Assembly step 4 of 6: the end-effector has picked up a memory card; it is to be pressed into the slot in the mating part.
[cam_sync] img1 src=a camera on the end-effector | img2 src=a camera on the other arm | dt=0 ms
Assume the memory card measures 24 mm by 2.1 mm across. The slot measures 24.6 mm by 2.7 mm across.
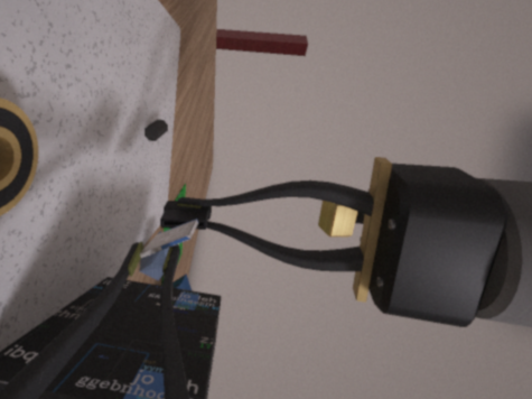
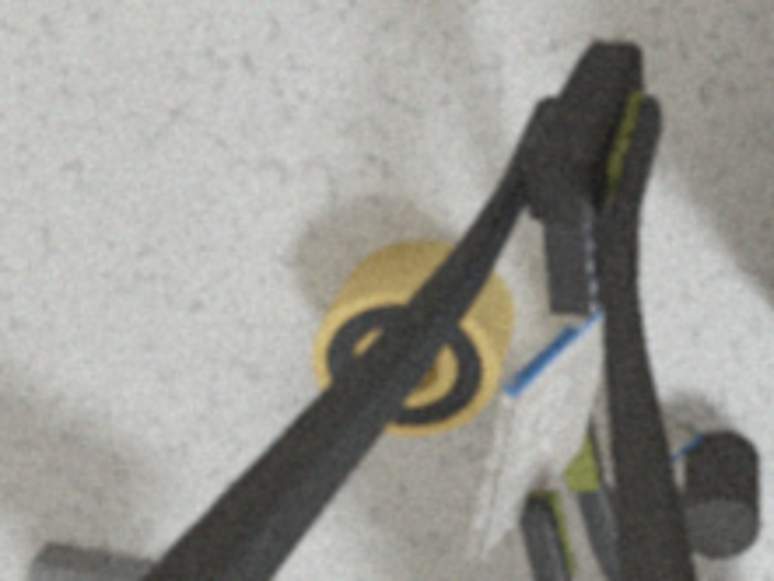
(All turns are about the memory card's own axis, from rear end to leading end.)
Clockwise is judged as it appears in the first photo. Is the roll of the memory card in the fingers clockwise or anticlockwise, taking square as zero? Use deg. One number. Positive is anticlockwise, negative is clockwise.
23

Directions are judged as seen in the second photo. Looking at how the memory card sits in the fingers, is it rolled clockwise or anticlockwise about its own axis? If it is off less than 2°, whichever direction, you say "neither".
Clockwise
